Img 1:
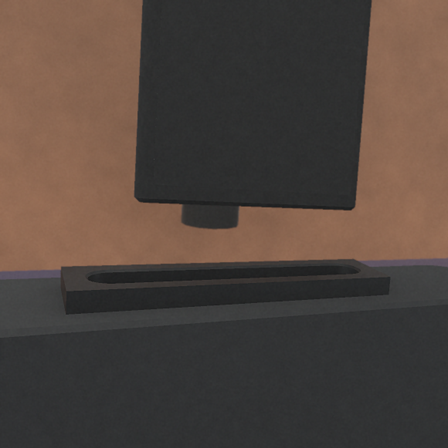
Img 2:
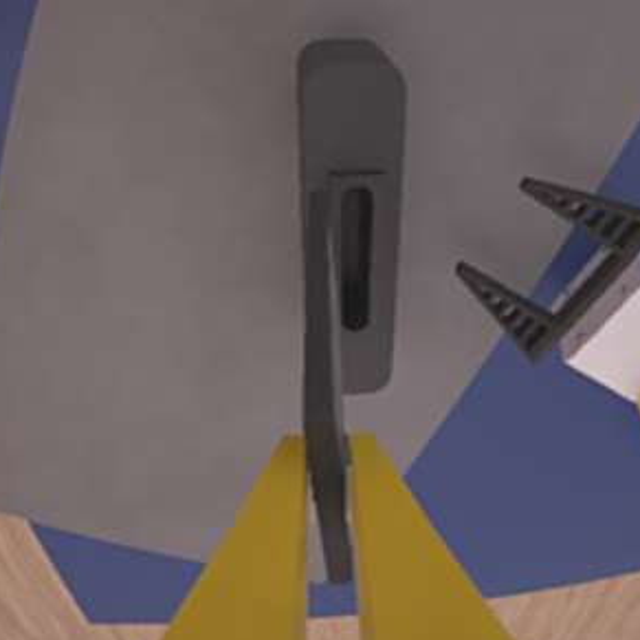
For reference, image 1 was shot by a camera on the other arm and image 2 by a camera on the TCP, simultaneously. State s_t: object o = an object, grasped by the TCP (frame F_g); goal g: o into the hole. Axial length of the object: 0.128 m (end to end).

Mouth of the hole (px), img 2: (356, 264)
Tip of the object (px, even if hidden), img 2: (324, 265)
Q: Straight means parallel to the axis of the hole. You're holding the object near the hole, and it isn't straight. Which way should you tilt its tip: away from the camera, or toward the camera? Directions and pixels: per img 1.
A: away
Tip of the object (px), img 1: (255, 206)
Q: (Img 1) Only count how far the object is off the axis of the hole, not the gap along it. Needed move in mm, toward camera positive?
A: 17.1 mm
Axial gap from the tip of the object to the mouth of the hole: 15.9 mm
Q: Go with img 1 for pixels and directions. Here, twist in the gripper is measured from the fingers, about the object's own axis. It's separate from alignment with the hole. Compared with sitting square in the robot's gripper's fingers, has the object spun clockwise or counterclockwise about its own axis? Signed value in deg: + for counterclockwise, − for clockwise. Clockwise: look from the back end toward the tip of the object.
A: 4
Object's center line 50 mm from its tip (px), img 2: (326, 335)
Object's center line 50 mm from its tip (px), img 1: (266, 33)
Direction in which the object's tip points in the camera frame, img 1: [-0.08, 0.99, 0.10]
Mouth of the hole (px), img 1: (236, 272)
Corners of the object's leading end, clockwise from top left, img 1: (138, 201), (344, 209), (352, 210), (143, 202)
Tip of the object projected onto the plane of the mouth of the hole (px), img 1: (251, 258)
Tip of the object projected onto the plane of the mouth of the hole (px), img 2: (322, 247)
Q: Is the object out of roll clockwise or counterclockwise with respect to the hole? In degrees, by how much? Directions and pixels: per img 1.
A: Counterclockwise, 4°
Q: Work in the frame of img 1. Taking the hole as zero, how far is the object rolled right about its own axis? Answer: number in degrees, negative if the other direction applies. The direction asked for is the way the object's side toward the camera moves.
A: 4
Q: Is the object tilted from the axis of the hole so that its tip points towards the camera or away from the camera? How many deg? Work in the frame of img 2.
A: Away, 2°
